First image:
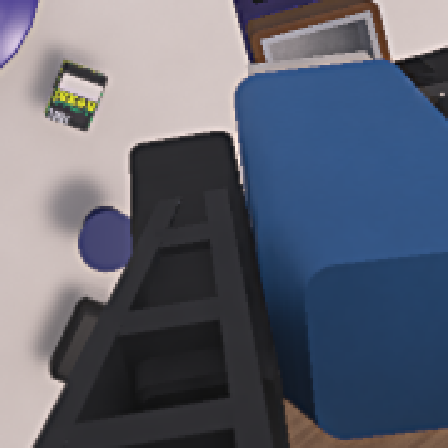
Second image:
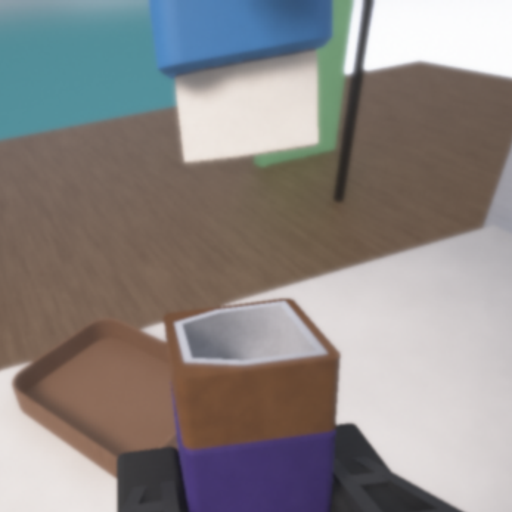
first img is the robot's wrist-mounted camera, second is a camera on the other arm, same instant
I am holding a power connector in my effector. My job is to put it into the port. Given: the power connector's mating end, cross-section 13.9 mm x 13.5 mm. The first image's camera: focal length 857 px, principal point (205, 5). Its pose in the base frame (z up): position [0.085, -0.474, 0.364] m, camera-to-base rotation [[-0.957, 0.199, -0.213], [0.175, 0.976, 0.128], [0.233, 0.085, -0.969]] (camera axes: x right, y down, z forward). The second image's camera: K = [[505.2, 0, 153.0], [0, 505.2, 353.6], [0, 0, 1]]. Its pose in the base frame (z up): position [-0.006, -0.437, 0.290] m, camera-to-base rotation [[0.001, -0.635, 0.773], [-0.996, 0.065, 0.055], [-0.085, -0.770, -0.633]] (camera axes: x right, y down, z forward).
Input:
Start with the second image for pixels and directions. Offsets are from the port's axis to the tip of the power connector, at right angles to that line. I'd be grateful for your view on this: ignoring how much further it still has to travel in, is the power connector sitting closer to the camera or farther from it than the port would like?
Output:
farther

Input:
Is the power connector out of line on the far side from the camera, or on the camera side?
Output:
On the far side from the camera, 5.8 mm.

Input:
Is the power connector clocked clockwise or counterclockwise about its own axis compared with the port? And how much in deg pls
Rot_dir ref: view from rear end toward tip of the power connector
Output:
Clockwise, 8°

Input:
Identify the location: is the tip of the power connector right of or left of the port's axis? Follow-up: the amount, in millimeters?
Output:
Right, 1.0 mm

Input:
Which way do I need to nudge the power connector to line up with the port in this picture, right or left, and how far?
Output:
Left, 1.0 mm

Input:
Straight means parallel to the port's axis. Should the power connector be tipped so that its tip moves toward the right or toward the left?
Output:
Its tip should move toward the left.

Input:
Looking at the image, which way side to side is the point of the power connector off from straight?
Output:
Right

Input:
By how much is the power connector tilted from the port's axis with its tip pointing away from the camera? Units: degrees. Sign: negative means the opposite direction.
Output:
-1
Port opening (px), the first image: (328, 77)
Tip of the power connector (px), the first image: (310, 112)
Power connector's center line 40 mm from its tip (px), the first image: (392, 289)
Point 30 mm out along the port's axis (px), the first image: (378, 143)
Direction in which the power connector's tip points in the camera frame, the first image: [-0.03, -0.20, 0.98]
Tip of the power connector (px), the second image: (244, 149)
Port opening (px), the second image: (241, 332)
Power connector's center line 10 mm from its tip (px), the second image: (237, 49)
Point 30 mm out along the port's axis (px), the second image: (231, 53)
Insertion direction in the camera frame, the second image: [0.11, 0.88, 0.46]
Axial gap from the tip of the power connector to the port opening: 20.5 mm
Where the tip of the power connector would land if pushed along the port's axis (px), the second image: (249, 313)
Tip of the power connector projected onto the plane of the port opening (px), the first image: (287, 72)

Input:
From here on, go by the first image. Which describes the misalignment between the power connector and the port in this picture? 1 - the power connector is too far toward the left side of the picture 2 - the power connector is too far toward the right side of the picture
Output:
1

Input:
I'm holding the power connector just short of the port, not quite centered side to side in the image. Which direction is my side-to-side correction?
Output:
Rightward.
